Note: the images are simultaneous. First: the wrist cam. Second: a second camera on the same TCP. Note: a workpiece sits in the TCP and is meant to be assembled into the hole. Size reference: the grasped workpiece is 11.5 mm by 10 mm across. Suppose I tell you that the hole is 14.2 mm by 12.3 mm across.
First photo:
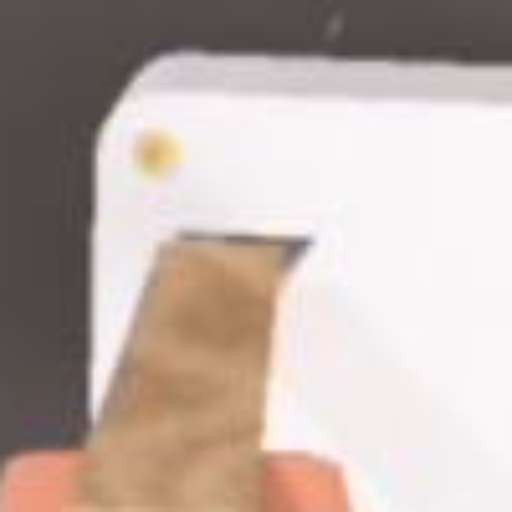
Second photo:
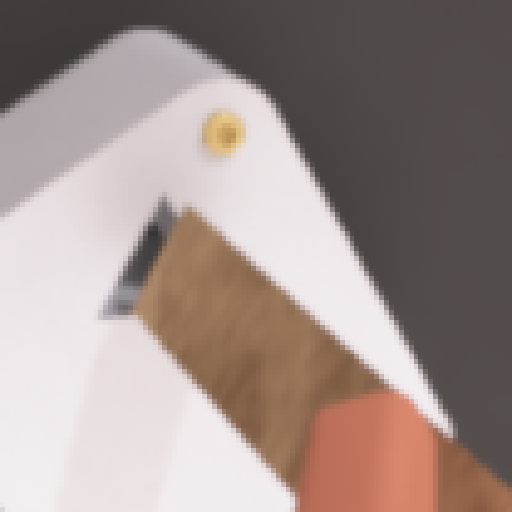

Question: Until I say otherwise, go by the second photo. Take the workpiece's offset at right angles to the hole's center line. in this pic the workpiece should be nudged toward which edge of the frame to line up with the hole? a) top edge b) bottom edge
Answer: b
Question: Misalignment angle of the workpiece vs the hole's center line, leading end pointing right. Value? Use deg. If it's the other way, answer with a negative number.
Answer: 0
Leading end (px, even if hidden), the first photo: (220, 273)
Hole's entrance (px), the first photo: (243, 274)
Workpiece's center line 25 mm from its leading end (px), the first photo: (202, 361)
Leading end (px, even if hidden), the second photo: (185, 266)
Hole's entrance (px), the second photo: (163, 272)
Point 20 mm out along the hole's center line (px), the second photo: (237, 348)
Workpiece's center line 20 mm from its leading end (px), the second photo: (264, 345)
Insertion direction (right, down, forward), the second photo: [-0.44, -0.39, 0.81]
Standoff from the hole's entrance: 5.4 mm
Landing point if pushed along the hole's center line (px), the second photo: (167, 248)
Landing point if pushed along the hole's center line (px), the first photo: (223, 258)
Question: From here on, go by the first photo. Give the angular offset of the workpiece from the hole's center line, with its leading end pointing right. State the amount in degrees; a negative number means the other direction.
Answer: 0
